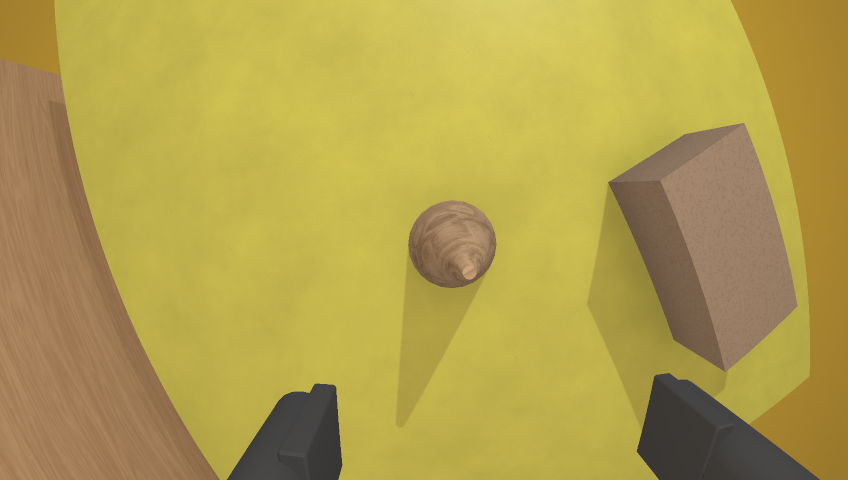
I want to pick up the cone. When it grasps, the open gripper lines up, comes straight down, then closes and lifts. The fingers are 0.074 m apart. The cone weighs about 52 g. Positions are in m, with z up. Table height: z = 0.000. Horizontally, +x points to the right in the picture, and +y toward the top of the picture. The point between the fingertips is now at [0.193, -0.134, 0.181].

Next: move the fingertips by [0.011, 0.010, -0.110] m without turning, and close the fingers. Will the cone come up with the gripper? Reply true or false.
true

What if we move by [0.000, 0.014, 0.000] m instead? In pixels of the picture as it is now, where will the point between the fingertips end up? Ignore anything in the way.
[507, 376]

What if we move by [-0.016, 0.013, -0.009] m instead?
[431, 364]

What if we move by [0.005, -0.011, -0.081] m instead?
[477, 347]
